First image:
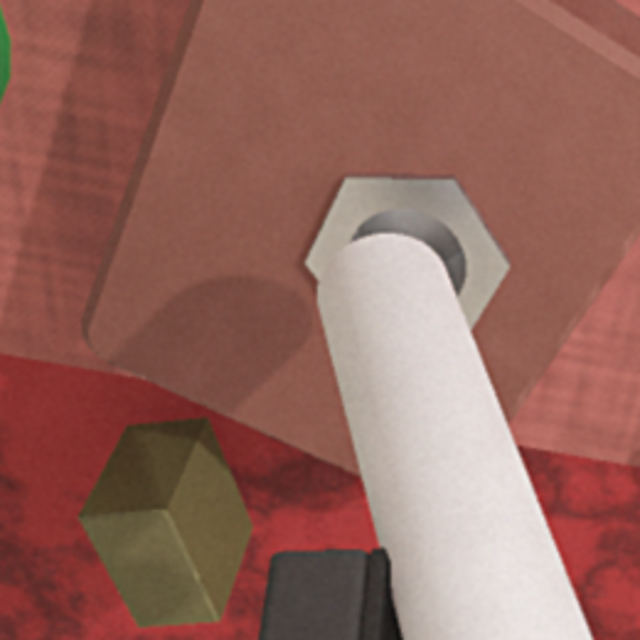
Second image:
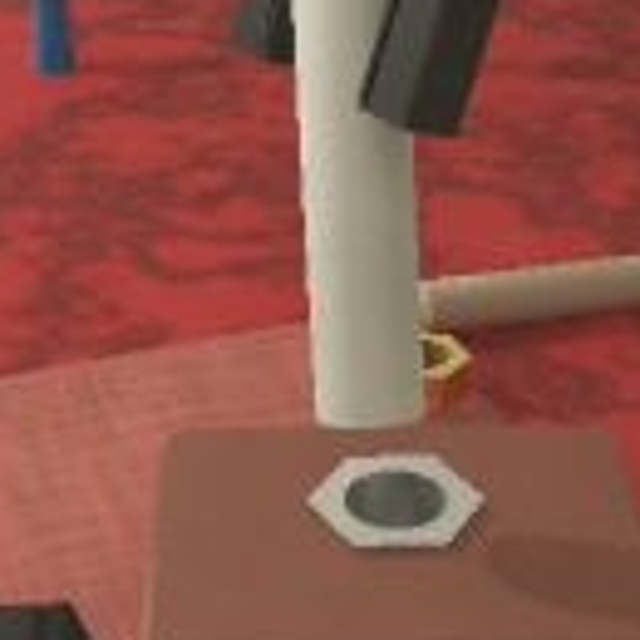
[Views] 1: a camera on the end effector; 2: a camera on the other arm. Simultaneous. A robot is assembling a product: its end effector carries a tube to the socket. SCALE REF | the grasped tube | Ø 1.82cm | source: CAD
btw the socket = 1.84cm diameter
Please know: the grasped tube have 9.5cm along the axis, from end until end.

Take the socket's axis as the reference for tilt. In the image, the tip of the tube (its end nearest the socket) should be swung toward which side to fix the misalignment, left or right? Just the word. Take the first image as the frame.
right

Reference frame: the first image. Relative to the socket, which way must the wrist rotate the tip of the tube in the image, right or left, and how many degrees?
Right, 19 degrees

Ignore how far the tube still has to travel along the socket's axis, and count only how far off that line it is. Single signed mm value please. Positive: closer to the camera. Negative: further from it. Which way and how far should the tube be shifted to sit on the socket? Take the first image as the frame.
-5.6

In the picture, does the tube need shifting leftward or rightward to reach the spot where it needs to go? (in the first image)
It needs shifting rightward.
